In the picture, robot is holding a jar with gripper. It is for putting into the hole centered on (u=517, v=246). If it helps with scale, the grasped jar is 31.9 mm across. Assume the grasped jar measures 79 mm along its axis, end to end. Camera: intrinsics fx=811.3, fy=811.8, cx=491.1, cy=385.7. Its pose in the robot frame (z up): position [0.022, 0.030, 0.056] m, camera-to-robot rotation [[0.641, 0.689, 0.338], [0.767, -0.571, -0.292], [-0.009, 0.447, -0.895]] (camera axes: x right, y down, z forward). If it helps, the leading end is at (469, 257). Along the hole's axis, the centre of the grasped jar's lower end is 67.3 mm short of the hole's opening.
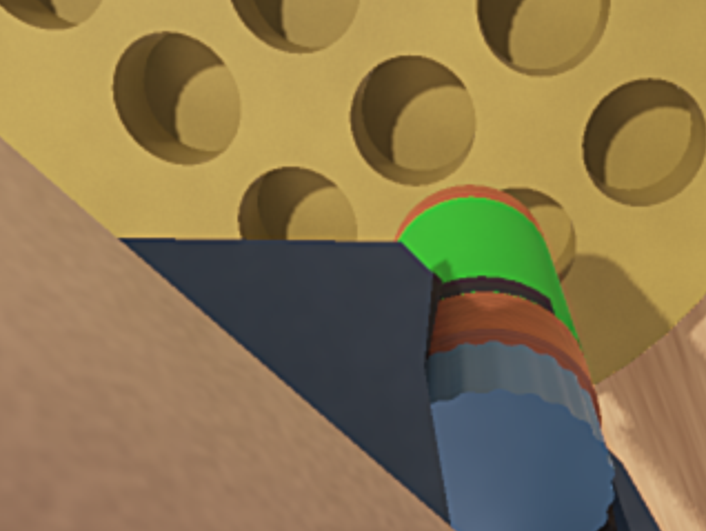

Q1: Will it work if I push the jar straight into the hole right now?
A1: No. Tilt the jar's back end 4° to the left and 4° toward the top of the picture, pivoting on its leading end. Move the jar 12 mm to the right and 18 mm toward the bottom of the picture. Then slide it straight in.
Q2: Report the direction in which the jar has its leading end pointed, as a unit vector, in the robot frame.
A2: [-0.09, -0.01, -1.00]
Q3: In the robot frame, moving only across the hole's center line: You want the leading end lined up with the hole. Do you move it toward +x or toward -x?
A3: +x
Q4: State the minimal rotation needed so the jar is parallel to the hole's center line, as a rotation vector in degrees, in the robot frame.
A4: [1, -5, 0]
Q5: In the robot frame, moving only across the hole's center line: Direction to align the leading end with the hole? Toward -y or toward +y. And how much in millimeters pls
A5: 3 mm -y
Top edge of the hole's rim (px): (518, 187)
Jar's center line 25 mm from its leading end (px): (474, 308)
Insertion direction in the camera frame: [0.01, -0.45, 0.89]
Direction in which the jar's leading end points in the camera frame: [-0.06, -0.50, 0.86]
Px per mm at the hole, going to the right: 3.4
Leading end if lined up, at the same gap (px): (523, 337)
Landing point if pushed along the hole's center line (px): (477, 184)
